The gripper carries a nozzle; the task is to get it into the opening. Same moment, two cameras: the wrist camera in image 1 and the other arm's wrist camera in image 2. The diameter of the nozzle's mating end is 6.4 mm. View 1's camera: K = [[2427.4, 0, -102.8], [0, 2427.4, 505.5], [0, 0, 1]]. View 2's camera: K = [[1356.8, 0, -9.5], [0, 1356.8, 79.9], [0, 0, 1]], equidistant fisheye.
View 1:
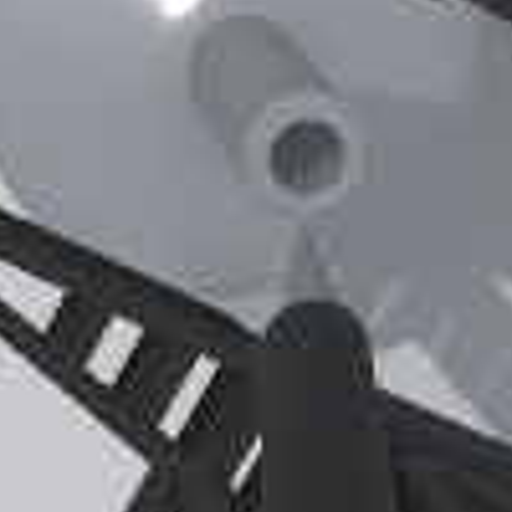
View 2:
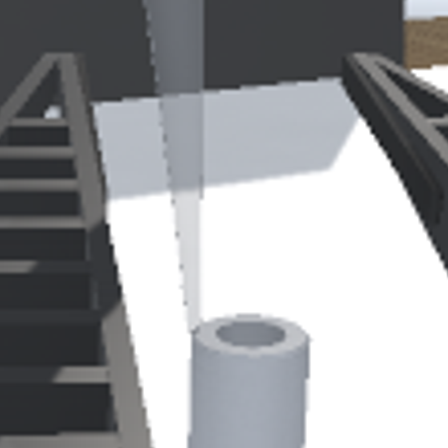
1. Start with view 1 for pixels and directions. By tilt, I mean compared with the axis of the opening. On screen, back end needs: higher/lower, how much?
Lower, 2°

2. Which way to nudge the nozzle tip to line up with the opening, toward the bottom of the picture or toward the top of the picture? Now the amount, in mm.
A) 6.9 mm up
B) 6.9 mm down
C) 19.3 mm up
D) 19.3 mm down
A
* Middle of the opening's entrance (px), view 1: (307, 156)
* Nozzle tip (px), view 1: (302, 233)
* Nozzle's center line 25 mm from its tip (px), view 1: (309, 304)
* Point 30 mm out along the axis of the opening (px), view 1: (373, 244)
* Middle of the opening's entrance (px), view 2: (251, 334)
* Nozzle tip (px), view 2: (193, 330)
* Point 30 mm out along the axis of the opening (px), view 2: (258, 35)
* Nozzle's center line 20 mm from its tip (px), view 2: (182, 124)
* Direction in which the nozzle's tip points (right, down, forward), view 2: [0.07, 1.00, 0.04]
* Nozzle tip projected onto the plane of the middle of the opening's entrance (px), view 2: (193, 347)
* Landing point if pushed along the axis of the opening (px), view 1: (299, 228)
